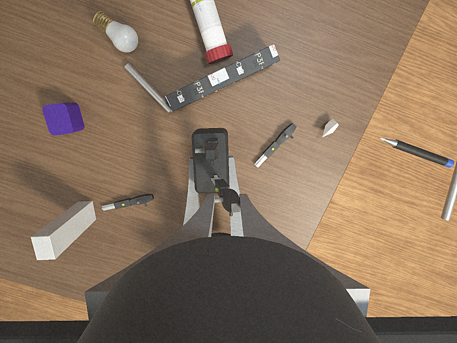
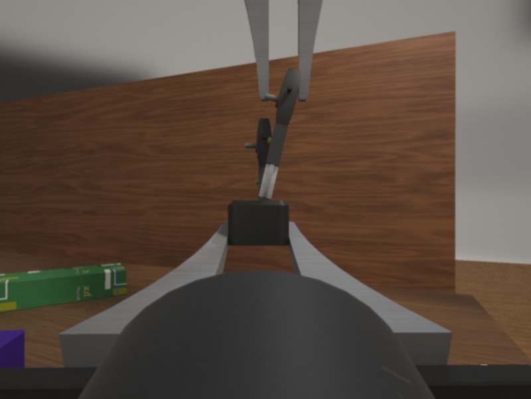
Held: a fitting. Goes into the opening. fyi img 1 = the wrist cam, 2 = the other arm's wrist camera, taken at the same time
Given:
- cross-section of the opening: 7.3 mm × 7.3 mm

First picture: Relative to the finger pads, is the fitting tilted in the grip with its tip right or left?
Left

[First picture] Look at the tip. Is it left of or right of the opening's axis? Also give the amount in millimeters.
0 mm

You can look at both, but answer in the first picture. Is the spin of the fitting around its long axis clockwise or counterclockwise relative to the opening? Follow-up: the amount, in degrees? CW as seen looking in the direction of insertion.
Can't tell exactly from this view: probably between 18 degrees clockwise and 14 degrees counterclockwise. I'd look again from closer, or from another side.

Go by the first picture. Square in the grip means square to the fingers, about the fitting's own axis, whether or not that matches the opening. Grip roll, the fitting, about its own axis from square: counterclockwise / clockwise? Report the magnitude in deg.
Can't tell exactly from this view: somewhere between 27 degrees clockwise and 5 degrees counterclockwise. I'd look again from closer, or from another side.

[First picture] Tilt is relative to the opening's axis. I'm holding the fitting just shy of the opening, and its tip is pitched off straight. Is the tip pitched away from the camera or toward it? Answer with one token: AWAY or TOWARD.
AWAY

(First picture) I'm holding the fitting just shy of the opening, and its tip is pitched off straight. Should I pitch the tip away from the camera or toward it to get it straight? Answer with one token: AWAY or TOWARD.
TOWARD

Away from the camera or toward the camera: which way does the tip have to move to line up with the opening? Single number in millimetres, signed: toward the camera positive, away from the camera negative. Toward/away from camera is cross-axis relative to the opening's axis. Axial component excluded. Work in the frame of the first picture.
0
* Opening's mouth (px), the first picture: (215, 178)
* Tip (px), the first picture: (215, 178)
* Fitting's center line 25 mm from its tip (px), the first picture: (221, 187)
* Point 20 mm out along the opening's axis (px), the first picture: (214, 184)
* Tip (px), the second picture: (264, 197)
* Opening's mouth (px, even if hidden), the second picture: (264, 201)
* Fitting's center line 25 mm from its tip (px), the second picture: (275, 152)
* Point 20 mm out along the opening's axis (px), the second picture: (264, 164)
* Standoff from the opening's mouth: 2 mm
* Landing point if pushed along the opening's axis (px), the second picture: (264, 201)
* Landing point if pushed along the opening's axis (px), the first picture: (215, 178)
